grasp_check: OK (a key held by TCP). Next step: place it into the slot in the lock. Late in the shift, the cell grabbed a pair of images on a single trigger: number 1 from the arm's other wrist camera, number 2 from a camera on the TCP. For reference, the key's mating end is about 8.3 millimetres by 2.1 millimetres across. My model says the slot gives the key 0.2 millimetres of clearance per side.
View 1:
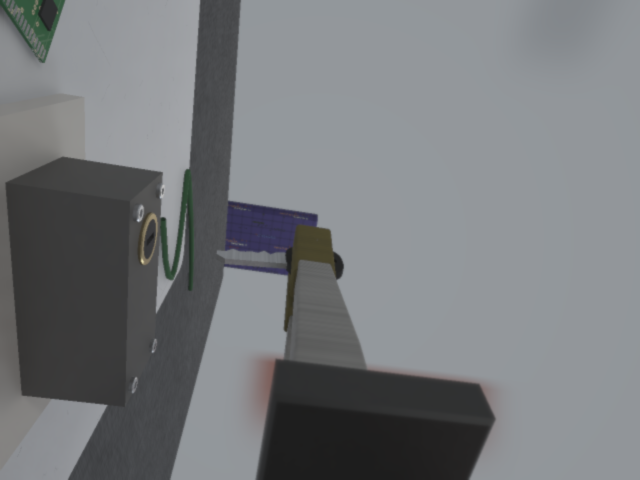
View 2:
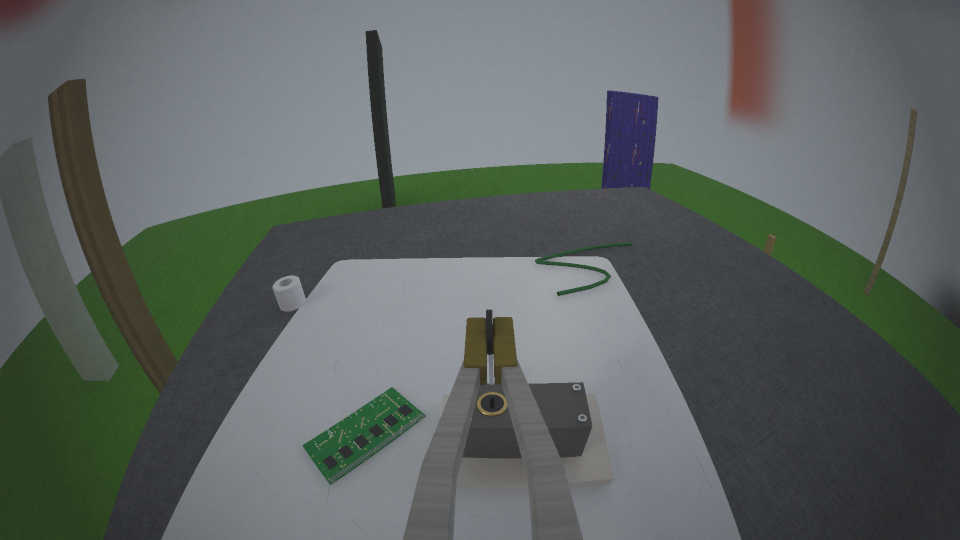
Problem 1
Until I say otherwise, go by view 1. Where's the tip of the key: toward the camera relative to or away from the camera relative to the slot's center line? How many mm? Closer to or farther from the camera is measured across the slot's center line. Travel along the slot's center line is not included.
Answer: Toward, 4.6 mm

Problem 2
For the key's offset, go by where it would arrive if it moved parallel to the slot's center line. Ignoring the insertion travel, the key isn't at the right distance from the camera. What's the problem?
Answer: It's too close to the camera.

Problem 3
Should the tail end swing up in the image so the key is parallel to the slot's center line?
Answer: No

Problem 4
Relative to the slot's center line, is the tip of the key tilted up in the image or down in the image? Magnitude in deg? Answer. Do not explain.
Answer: Down, 3.3 degrees

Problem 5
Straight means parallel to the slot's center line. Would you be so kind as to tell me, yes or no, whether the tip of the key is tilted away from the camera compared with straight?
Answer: No

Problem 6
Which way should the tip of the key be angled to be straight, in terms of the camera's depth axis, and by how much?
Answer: Away from the camera, 4.7°
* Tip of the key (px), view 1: (216, 254)
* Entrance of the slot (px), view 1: (150, 239)
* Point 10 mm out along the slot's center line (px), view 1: (179, 243)
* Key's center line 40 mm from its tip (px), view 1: (330, 264)
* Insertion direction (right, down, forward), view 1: [-0.99, -0.15, -0.09]
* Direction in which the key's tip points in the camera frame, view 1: [-0.98, -0.09, -0.18]
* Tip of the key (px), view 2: (491, 383)
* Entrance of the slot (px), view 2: (492, 403)
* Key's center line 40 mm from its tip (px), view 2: (489, 321)
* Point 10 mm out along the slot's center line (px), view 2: (492, 392)
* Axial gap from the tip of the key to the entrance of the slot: 24.0 mm
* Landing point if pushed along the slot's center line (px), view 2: (491, 409)
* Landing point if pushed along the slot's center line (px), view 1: (145, 244)
